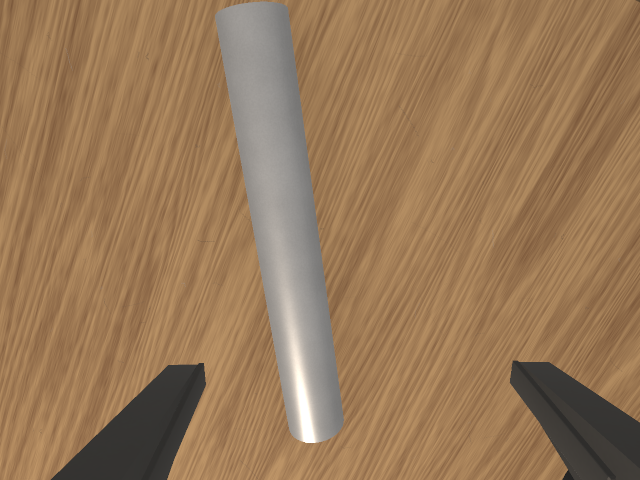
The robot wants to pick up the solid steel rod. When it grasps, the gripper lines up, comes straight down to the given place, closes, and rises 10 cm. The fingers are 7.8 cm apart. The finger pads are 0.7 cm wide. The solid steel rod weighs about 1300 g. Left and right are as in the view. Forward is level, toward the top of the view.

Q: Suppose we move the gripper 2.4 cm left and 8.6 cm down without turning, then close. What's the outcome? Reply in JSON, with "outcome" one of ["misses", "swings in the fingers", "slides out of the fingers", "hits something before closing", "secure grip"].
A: {"outcome": "misses"}

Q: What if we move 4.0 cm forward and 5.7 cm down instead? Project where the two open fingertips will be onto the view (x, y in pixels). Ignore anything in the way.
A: [238, 185] and [453, 184]

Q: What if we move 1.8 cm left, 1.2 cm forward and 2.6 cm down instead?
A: [165, 290] and [418, 288]

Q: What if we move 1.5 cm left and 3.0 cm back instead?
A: [158, 469] and [442, 466]

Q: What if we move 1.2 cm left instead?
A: [157, 373] and [462, 371]

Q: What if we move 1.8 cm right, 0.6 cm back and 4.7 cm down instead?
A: [288, 313] and [500, 311]

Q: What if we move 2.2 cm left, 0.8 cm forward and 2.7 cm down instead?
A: [157, 301] and [406, 299]
